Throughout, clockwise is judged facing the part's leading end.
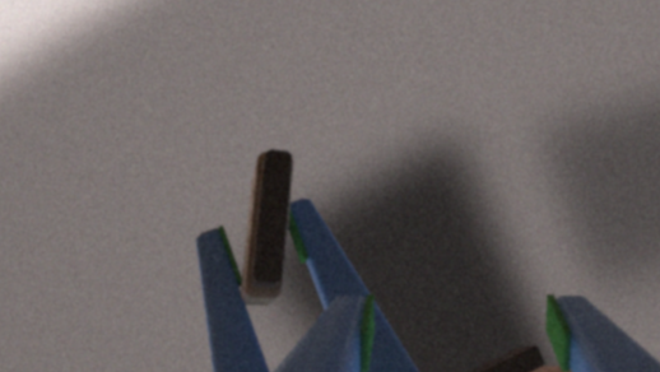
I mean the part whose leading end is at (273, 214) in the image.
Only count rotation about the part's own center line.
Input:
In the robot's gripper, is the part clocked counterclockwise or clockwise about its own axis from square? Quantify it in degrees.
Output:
Clockwise, 25°

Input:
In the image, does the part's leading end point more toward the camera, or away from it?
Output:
Toward
